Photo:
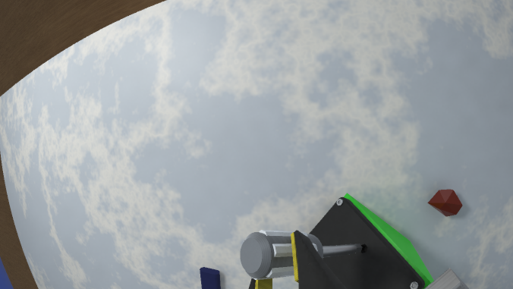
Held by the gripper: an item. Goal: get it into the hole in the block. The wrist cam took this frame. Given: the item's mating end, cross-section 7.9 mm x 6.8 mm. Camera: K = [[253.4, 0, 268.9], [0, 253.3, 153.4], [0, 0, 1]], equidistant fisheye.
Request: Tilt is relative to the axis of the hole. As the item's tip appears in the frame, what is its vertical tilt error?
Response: Tip tilted up
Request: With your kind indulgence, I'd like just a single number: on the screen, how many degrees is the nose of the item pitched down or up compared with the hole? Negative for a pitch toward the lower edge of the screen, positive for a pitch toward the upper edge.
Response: +6°
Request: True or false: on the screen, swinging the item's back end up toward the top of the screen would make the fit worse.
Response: False
